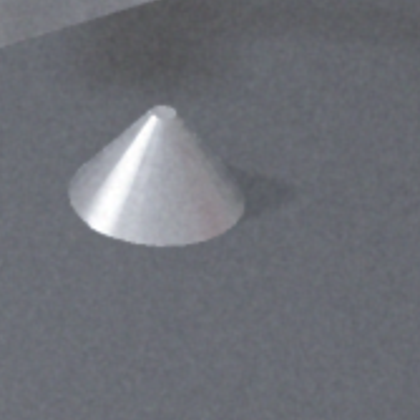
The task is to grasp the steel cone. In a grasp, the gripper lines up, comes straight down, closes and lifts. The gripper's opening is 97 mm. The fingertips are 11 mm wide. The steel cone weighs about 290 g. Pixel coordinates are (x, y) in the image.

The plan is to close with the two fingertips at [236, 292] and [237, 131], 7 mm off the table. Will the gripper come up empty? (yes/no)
yes
